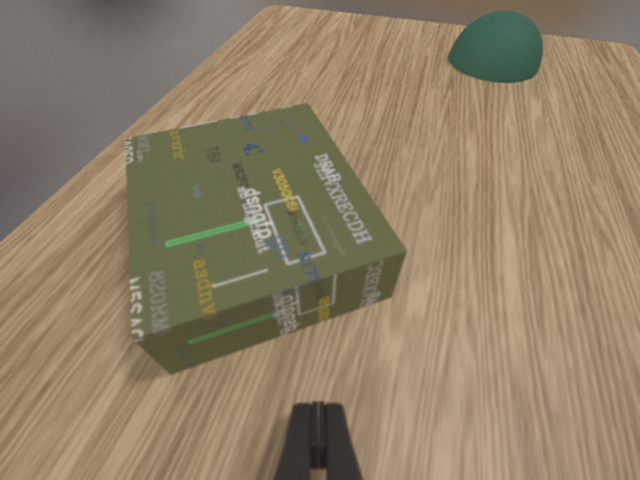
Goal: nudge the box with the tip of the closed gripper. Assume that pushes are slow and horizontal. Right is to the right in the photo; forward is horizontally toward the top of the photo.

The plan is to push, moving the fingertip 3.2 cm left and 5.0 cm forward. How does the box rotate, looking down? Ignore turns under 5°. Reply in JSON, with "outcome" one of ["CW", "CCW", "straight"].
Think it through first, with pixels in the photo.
The push goes from (318, 411) to (238, 274).
In the photo, it goes mostly up.
The center of mass is at (251, 214). Projected to the push's height, it's at (254, 225).
The push's line passes left of the center of mass.
Pushing up, left of the center of mass, turns it clockwise.
Answer: {"outcome": "CW"}

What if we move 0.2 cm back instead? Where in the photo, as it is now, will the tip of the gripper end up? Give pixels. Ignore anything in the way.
(318, 418)
